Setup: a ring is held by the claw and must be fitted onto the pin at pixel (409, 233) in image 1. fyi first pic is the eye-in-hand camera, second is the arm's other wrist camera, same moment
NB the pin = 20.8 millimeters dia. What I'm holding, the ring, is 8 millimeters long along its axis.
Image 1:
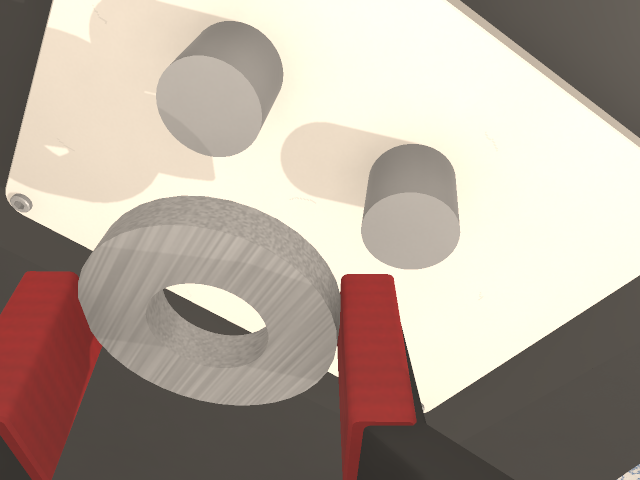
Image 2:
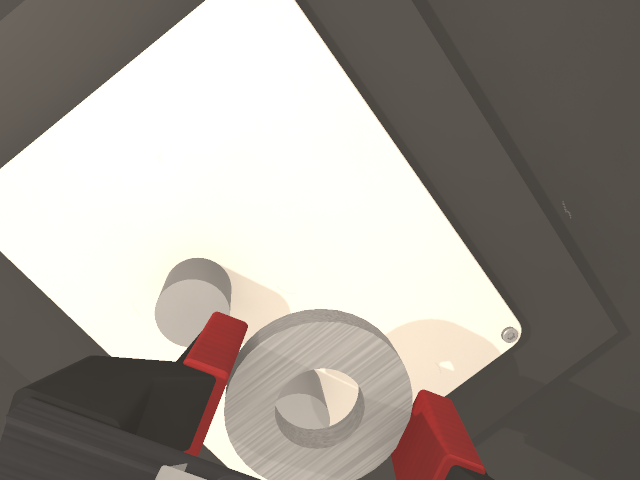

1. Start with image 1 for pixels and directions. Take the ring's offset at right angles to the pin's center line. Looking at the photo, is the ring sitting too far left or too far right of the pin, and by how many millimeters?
Too far left, 34 mm
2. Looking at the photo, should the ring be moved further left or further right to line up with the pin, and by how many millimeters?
Further right, 34 mm
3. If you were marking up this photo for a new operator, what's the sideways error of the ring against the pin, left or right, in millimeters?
Left, 34 mm
